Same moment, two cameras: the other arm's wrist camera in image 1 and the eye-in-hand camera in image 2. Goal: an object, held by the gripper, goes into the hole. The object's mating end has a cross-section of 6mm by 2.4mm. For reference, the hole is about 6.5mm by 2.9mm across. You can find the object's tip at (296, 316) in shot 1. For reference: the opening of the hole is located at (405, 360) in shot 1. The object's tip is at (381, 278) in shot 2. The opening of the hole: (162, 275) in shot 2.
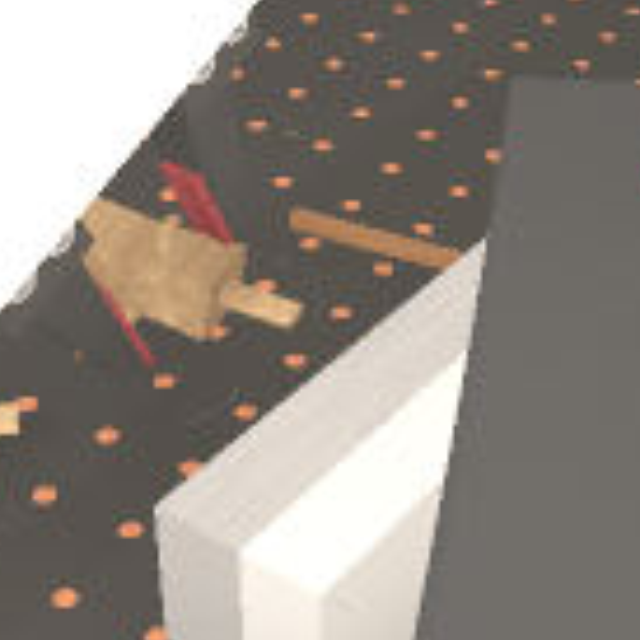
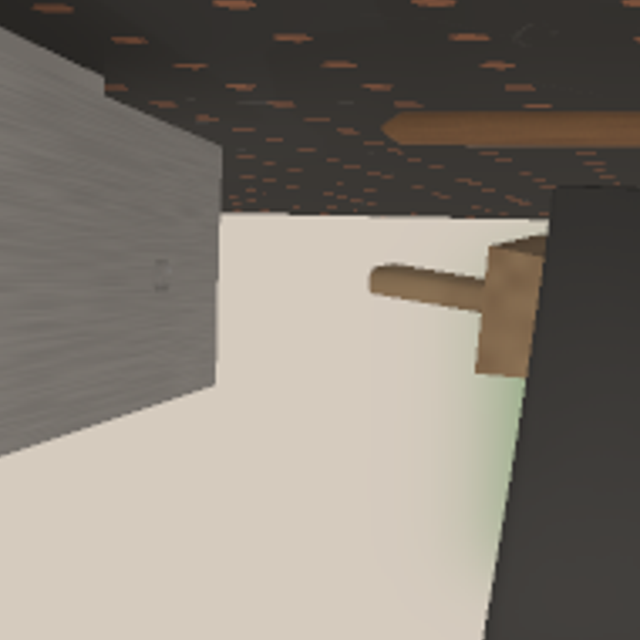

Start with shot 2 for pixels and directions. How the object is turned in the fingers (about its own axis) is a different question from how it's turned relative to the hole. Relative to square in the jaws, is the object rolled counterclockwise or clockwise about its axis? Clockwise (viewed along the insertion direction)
Counterclockwise
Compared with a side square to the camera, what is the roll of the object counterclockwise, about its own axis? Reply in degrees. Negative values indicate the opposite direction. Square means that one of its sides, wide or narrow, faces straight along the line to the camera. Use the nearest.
10
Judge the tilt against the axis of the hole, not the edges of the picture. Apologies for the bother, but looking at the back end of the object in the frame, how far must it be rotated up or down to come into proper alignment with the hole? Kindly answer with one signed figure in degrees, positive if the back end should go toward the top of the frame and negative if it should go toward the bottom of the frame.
+8°
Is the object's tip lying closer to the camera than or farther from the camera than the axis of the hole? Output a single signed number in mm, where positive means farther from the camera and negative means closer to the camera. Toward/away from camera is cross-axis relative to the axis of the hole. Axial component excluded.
-1
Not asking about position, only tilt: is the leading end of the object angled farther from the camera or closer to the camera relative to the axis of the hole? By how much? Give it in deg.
17° farther
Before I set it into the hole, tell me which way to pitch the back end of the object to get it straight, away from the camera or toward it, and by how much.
Away from the camera by 17°
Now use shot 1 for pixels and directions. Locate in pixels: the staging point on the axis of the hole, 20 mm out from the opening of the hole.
(303, 312)
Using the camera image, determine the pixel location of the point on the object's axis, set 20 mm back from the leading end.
(179, 276)
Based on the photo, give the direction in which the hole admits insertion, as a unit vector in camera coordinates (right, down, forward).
[0.86, 0.38, -0.34]
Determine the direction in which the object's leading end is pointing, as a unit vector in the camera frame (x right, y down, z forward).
[0.95, 0.32, -0.03]
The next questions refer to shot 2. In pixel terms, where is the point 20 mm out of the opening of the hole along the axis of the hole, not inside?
(378, 282)
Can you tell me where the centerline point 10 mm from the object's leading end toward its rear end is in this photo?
(487, 296)
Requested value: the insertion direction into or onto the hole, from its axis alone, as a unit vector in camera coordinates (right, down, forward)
[-1.00, -0.03, -0.07]
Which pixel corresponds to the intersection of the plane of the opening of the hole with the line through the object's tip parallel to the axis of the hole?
(158, 271)
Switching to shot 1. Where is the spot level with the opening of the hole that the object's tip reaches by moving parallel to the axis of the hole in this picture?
(400, 366)
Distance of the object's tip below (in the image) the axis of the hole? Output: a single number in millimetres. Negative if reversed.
1
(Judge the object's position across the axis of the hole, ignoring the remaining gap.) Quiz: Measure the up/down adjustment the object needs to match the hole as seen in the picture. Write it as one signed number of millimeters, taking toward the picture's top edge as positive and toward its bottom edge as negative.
+1 mm
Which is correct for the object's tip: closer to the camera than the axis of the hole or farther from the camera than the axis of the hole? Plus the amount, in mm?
1 mm closer
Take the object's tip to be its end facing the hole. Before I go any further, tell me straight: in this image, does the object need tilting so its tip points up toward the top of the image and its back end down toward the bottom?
No
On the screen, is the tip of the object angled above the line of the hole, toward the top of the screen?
Yes
